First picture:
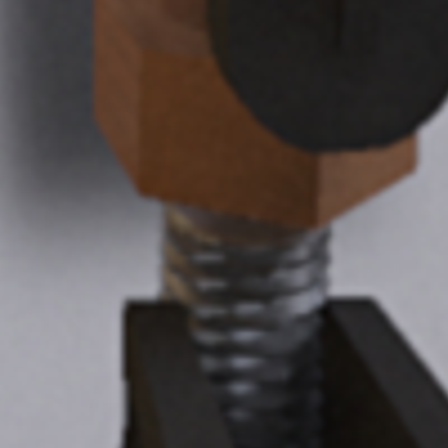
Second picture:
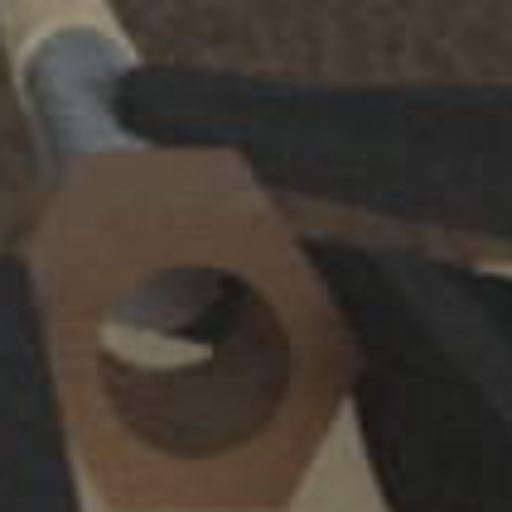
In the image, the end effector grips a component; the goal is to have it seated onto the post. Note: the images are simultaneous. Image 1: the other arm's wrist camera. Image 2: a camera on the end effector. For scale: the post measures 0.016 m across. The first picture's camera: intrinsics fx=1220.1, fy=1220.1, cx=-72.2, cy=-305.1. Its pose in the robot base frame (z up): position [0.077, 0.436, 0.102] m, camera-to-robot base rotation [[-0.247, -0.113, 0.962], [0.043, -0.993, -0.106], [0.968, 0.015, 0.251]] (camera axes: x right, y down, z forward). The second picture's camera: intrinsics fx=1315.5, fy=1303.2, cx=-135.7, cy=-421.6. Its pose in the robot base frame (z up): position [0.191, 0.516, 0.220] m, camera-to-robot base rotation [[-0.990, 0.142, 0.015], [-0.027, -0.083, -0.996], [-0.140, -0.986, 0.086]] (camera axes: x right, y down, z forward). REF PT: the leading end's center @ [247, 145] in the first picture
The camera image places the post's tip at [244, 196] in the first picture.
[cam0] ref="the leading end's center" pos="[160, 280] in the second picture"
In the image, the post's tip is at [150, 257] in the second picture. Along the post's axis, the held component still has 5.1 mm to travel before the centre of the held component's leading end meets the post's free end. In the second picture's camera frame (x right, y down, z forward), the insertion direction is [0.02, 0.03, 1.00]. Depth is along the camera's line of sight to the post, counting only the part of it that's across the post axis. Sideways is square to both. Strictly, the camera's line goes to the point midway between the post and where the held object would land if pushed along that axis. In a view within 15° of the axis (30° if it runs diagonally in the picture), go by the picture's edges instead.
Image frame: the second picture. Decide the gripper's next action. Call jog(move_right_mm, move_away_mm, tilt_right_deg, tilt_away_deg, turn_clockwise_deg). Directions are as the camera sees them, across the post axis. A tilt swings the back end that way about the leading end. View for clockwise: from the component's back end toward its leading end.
jog(-0.1, 0.2, 0, 0, 0)

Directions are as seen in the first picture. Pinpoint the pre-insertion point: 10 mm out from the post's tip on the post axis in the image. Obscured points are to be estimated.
[246, 95]

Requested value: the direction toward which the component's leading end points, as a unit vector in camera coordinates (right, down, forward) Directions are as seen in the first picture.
[0.01, 0.99, 0.13]

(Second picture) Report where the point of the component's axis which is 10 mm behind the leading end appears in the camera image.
[184, 338]

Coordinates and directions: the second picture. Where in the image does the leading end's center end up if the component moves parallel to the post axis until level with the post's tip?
[150, 255]

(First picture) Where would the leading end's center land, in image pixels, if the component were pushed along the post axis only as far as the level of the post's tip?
[246, 196]

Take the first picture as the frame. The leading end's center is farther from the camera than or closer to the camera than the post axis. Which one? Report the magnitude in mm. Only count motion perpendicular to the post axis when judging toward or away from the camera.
0.1 mm farther
